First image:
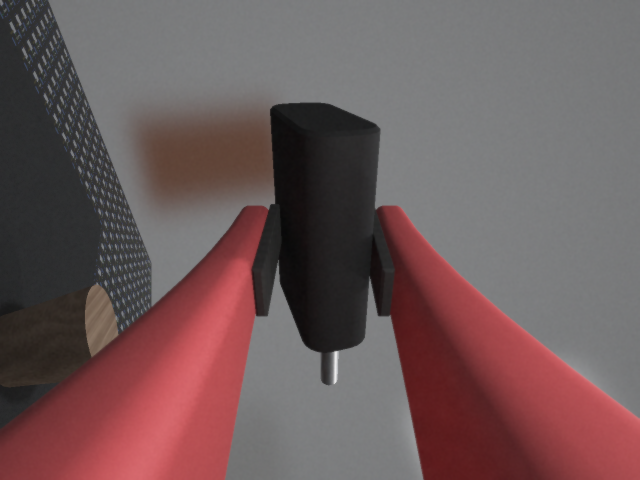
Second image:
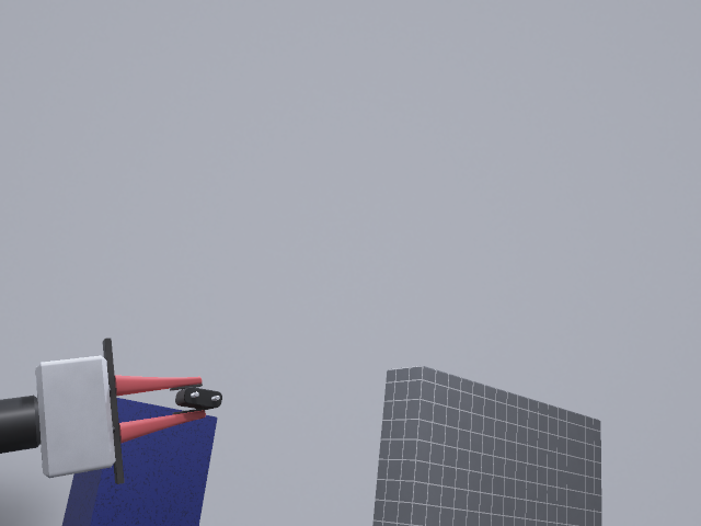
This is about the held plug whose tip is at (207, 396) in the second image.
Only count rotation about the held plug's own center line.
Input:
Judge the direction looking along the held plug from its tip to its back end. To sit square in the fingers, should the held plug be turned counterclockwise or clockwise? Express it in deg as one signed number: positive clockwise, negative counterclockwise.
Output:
-17

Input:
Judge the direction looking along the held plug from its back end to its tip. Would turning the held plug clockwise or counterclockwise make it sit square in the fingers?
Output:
clockwise

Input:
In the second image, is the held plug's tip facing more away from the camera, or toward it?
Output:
toward
